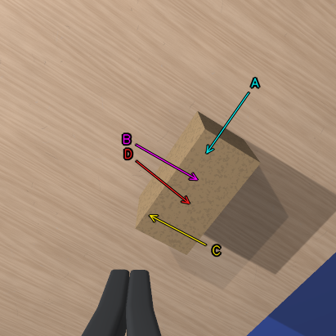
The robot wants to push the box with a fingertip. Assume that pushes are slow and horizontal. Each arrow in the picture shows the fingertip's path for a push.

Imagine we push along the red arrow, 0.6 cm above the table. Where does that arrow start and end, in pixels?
From [136, 161] to [188, 203]

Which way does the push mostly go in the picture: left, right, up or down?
right

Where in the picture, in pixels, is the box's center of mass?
[192, 181]

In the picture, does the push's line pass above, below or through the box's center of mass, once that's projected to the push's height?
Below it

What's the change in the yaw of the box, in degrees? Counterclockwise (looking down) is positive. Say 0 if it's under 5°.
51
